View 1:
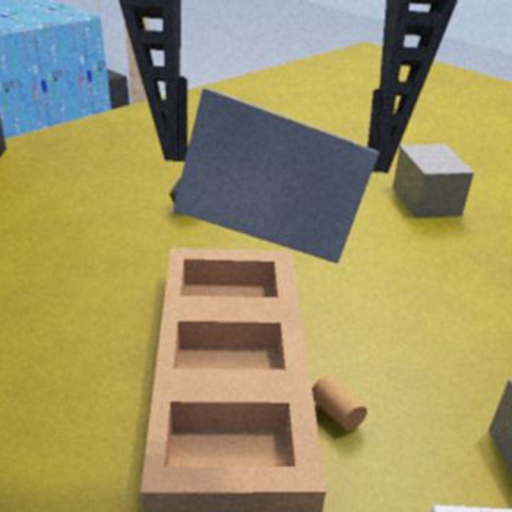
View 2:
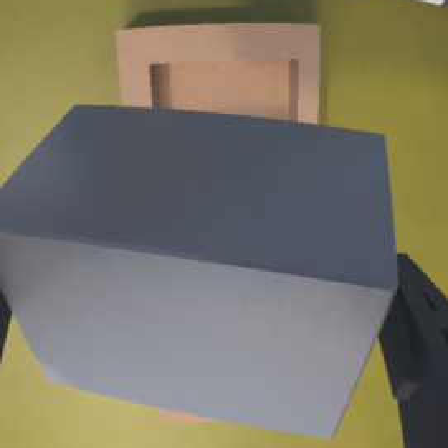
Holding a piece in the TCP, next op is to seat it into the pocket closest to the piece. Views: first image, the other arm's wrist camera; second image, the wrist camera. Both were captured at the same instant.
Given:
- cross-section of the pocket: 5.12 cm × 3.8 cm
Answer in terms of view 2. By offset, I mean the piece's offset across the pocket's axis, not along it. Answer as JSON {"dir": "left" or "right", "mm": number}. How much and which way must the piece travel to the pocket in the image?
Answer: {"dir": "right", "mm": 7.0}
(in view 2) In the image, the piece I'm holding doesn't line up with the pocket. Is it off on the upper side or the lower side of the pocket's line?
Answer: upper
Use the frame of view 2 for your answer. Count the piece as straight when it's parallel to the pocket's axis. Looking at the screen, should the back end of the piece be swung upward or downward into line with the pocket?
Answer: upward
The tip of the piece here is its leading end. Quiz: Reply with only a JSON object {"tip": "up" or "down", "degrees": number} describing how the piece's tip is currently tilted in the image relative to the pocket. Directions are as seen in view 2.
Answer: {"tip": "up", "degrees": 16}
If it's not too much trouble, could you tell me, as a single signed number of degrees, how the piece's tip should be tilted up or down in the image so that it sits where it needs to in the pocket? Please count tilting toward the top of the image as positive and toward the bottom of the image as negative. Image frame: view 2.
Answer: -16°
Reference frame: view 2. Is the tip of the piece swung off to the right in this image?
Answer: Yes.
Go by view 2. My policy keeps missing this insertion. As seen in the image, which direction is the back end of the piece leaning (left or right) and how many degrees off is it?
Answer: Left, 15 degrees
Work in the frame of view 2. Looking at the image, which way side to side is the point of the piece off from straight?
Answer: Right
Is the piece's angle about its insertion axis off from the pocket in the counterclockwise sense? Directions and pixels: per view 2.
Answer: No.
